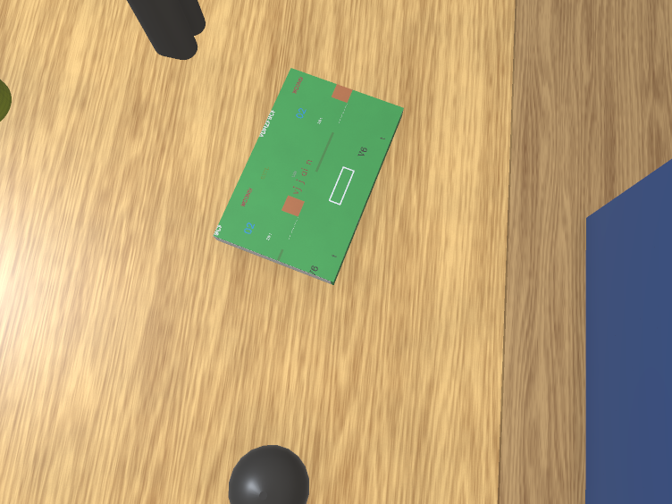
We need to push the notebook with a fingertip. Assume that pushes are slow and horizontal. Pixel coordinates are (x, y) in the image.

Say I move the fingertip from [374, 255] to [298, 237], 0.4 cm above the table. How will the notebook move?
It slides, and turns clockwise by about 25° (seen from above).
